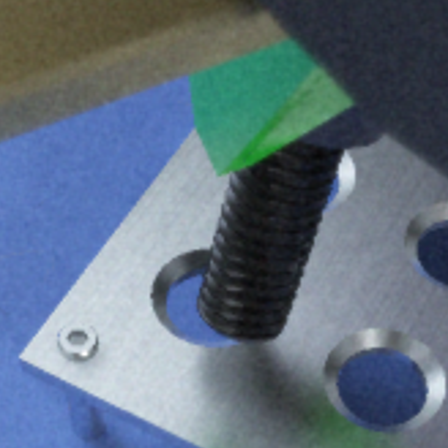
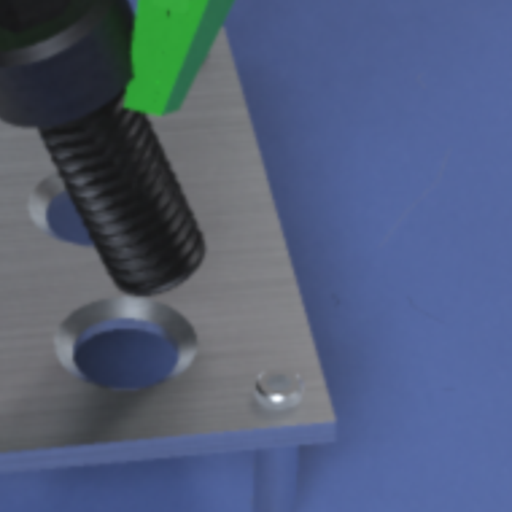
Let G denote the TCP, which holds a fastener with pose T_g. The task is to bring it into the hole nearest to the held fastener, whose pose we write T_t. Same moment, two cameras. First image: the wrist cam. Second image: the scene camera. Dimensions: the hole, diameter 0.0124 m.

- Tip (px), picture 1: (240, 316)
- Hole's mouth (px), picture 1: (212, 296)
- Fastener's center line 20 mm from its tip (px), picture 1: (282, 176)
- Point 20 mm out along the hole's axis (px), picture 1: (217, 191)
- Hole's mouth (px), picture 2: (125, 342)
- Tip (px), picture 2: (159, 263)
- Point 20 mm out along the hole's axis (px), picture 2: (125, 204)
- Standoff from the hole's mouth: 5.9 mm
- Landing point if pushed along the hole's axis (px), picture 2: (159, 302)
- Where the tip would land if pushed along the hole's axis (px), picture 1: (238, 343)

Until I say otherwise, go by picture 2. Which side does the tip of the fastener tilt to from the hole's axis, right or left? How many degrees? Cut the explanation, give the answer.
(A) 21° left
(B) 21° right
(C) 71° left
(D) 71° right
B

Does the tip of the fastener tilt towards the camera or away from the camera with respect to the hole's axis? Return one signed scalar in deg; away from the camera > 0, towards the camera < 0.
+1

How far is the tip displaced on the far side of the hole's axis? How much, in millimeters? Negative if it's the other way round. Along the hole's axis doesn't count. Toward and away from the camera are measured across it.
+7.2

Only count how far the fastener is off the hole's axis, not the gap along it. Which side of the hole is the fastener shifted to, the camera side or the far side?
The far side, 7.2 mm.
